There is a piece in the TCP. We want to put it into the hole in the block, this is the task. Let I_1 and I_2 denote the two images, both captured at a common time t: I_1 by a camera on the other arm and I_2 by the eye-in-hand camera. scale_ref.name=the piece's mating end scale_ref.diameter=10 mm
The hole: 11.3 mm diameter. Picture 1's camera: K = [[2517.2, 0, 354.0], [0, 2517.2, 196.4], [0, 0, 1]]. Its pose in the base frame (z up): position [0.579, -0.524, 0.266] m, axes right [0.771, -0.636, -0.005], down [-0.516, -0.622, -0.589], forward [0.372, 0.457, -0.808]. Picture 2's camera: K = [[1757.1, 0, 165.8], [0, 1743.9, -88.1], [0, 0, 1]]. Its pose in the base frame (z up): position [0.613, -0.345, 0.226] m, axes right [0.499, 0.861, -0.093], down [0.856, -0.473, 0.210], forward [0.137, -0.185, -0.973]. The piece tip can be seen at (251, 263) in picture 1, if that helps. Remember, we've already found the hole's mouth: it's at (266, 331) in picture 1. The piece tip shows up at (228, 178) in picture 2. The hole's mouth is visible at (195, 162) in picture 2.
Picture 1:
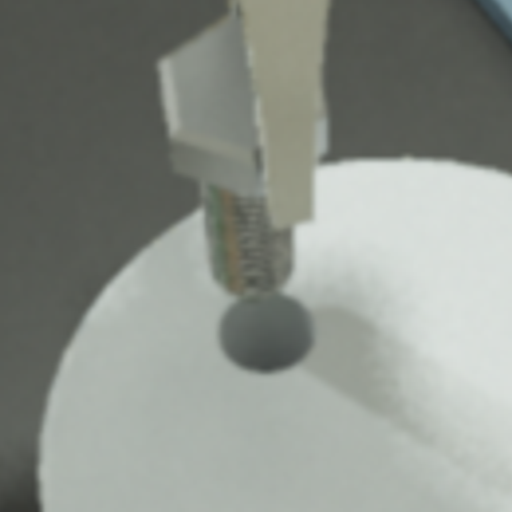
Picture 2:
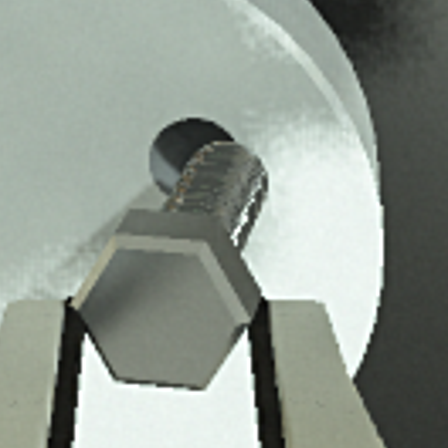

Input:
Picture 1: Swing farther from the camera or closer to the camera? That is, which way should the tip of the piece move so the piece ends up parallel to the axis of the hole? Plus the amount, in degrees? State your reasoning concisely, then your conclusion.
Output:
Tip at (251, 263)
30 mm back along its center line: (244, 126)
If it were straight, that would be at (241, 98)
The difference has a component of 27.3 px closer to the camera
At about 7.68 px/mm, that's 27.3 / 7.68 = 3.6 mm
Its tail end leans asin(3.6 / 30) = 7° that way, so its tip points farther from the camera
Answer: 7° closer
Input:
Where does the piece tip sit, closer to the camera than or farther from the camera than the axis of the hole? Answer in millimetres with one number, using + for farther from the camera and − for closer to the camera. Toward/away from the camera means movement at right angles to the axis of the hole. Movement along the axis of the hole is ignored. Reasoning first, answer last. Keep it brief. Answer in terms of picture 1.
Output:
Picture 1: tip at (251, 263), hole at (266, 331)
Picture 2: tip at (228, 178), hole at (195, 162)
Let g be the gap along the axis, d the offset away from picture 1's camera, and s the offset to the right in picture 1
s ≈ -1.2 mm
In picture 1 it looks 7.7 mm out along the axis: 0.55 g + 0.84 d = 7.7
In picture 2 it looks 4.2 mm across the axis (right is positive): 0.99 d + 0.11 s = 4.2
Solving: g = 7.3 mm, d = 4.4 mm
Answer: 4.4
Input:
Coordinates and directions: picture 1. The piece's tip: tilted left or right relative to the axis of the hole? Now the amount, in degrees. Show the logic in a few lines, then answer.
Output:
Tip at (251, 263)
30 mm back along its center line: (244, 126)
If it were straight, that would be at (241, 98)
The difference has a component of 1.9 px right
At about 9.77 px/mm, that's 1.9 / 9.77 = 0.2 mm
Its tail end leans asin(0.2 / 30) = 0° that way
Answer: 0°
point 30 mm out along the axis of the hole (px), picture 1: (257, 174)
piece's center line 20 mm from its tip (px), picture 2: (194, 244)
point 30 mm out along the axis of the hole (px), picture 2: (172, 261)
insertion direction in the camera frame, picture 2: [0.09, -0.21, 0.97]
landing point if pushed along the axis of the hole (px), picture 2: (231, 157)
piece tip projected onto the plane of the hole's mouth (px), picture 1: (254, 300)
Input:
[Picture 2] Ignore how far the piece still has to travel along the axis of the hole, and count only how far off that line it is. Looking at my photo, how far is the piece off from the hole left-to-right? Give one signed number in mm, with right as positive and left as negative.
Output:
+4.2 mm
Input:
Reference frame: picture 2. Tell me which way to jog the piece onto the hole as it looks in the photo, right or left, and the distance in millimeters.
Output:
Left, 4.2 millimeters
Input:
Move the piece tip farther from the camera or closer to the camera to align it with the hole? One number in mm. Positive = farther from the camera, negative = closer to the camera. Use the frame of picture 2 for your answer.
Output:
1.6
